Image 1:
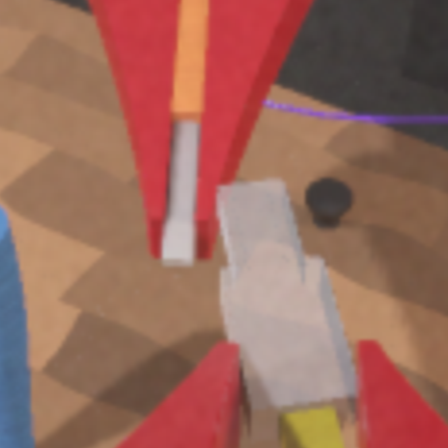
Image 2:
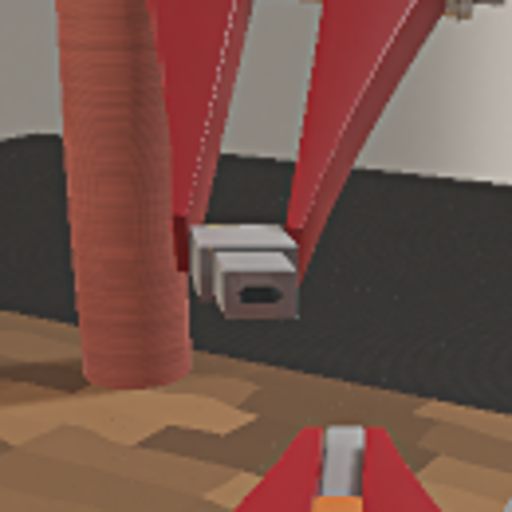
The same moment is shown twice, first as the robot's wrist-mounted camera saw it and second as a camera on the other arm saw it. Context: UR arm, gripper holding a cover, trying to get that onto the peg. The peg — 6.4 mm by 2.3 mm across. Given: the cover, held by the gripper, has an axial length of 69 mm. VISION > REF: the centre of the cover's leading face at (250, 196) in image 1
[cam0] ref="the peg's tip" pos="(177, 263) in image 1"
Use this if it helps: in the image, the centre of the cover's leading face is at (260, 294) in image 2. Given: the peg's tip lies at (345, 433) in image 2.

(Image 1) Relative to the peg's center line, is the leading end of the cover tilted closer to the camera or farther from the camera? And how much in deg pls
1° closer
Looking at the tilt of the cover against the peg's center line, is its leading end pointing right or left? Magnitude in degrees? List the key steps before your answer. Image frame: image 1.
Leading end at (250, 196)
50 mm back along its center line: (308, 431)
If it were straight, that would be at (245, 432)
The difference has a component of 63.2 px right
At about 6.36 px/mm, that's 63.2 / 6.36 = 9.9 mm
Its back end leans asin(9.9 / 50) = 11° that way, so its leading end points left
So: 11° left
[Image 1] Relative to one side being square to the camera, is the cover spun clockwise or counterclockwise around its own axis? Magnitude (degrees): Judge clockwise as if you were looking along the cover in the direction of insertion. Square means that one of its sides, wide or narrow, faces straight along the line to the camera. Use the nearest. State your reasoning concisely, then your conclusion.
Across its leading end, its midline runs from (217, 199) to (282, 192)
Square to the camera, that would run from (218, 203) to (282, 188)
So it's rolled about 11° clockwise
So: 11° clockwise
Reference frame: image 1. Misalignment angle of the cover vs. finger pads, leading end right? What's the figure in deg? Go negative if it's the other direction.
-12
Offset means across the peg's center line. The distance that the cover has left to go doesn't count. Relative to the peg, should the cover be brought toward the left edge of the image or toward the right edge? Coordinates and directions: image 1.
It should be brought toward the left edge.
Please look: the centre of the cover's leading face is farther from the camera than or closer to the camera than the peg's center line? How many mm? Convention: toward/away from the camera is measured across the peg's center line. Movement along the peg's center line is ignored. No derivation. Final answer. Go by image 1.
23.1 mm closer
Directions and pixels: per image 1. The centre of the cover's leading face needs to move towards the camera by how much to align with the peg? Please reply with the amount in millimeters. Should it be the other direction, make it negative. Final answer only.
-23.1
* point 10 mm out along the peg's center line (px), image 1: (174, 303)
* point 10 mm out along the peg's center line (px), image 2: (346, 414)
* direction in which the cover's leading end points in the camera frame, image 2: [0.18, 0.30, -0.93]
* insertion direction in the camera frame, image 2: [-0.01, 0.32, -0.95]
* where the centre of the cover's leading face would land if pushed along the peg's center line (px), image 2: (259, 297)
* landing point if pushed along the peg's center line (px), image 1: (250, 186)
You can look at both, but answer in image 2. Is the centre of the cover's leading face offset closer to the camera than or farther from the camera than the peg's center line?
closer
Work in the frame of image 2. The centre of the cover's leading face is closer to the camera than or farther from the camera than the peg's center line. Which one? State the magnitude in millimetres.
19.3 mm closer
